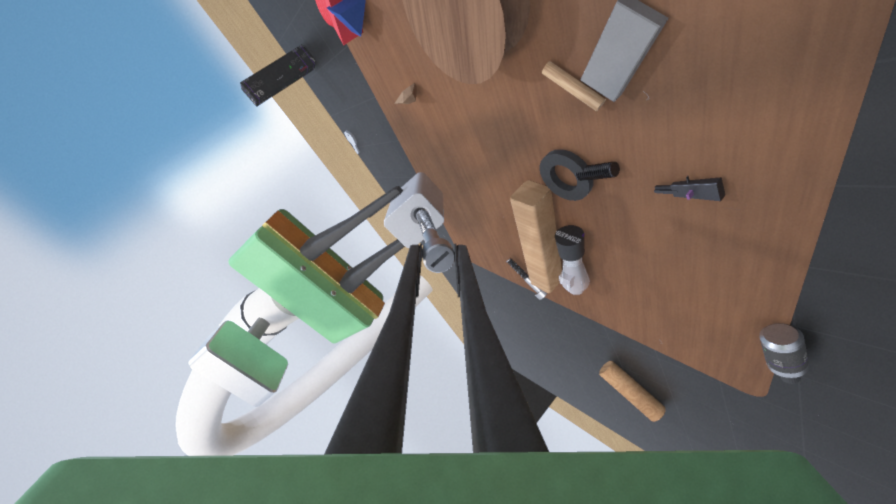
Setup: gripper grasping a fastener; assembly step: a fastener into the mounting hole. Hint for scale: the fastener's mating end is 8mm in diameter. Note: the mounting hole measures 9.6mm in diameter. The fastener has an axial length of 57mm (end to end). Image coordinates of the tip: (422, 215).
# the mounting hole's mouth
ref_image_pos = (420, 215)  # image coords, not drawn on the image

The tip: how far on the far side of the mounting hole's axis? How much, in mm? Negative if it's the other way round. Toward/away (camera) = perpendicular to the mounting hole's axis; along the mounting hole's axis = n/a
-7.6

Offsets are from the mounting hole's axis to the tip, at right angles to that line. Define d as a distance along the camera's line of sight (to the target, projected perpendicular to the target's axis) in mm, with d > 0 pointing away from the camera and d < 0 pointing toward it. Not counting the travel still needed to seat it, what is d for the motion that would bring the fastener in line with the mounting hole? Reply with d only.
7.6

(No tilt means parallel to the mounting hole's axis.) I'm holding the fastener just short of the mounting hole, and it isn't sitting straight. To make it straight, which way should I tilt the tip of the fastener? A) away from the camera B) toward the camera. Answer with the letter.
B

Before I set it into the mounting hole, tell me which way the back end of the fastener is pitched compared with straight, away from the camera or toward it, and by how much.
Toward the camera by 2°

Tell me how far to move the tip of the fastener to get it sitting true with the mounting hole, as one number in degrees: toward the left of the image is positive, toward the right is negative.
-10°

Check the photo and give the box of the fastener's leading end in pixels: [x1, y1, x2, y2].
[416, 209, 429, 221]

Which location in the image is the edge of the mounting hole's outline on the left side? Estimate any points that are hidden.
(413, 214)

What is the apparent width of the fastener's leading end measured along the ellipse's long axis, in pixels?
13 px

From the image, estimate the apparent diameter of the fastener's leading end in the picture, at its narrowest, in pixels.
12 px

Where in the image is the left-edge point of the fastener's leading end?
(416, 214)

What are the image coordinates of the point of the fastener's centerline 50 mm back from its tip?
(437, 252)

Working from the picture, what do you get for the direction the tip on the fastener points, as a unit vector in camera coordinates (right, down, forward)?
[-0.20, -0.44, 0.87]

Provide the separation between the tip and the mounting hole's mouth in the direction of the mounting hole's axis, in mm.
18.9 mm

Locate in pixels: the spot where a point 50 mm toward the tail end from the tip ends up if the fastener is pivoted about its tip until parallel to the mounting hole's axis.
(418, 254)

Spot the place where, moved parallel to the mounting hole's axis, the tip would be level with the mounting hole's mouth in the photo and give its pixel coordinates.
(423, 204)
